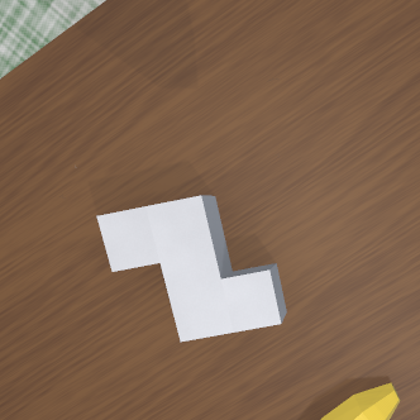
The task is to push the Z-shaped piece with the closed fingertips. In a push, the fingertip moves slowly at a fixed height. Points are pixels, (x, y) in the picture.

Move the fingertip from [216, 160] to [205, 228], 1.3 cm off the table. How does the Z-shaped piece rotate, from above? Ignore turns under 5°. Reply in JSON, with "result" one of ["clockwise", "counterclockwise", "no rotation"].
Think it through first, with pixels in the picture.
In the picture, it goes mostly down.
The center of mass is at [198, 267].
The push's line passes through the center of mass.
Pushing down, through the center of mass, slides it with almost no turn.
Answer: {"result": "no rotation"}
